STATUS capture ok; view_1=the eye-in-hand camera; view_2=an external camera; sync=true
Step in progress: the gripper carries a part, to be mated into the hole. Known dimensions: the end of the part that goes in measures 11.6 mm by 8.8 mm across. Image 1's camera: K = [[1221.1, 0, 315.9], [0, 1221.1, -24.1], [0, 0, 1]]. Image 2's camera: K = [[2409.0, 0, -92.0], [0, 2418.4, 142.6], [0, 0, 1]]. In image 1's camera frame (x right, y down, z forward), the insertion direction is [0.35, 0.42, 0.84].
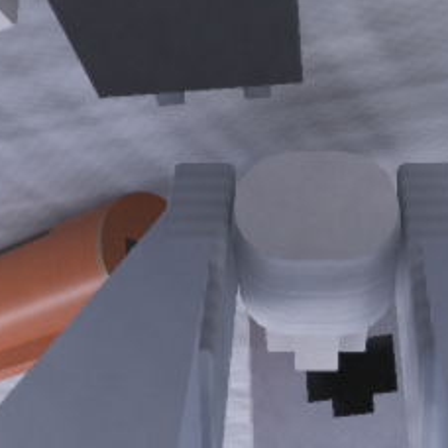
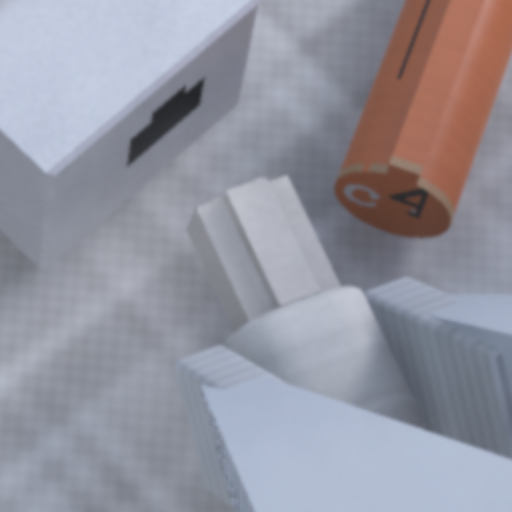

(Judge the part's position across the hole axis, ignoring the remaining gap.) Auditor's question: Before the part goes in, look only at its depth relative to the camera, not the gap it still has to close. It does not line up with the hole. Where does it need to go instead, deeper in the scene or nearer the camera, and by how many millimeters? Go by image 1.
Nearer the camera, 2 mm
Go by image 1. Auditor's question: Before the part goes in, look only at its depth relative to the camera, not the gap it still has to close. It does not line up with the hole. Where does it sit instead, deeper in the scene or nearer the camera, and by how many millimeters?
Deeper in the scene, 2 mm
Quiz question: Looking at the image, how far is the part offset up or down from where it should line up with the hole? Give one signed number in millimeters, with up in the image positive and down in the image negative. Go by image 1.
+3 mm
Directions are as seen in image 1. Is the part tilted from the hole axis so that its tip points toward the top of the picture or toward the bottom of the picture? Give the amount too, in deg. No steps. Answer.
Down, 15 deg
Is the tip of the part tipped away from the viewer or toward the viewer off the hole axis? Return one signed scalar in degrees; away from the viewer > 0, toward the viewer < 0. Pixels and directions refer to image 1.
15
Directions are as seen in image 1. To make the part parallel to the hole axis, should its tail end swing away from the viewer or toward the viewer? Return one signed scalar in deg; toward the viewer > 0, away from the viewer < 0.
-15
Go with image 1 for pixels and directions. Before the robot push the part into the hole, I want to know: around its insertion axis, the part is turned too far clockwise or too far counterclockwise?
Too far clockwise
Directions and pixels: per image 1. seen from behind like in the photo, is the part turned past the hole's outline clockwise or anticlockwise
clockwise
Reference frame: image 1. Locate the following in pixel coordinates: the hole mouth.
(350, 368)
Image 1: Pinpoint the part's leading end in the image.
(316, 325)
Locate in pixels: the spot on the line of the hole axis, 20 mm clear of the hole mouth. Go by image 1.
(293, 342)
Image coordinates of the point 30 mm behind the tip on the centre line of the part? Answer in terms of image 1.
(316, 231)
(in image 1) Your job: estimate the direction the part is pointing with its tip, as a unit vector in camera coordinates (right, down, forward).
[0.00, 0.55, 0.83]
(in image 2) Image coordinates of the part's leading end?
(235, 200)
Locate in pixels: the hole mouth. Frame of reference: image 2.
(165, 122)
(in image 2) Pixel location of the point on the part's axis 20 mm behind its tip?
(309, 356)
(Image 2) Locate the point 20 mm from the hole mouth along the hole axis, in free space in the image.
(291, 237)
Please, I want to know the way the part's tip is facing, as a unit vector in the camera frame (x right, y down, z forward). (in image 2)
[-0.37, -0.86, 0.34]
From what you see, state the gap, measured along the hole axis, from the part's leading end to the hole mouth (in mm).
12 mm
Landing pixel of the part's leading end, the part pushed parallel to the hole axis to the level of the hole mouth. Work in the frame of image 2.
(164, 135)
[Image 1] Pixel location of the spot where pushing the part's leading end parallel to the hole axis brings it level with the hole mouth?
(347, 341)
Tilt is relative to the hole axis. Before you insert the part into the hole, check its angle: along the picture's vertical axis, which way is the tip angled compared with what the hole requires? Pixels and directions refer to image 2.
Up
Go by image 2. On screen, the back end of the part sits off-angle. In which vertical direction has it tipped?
Down
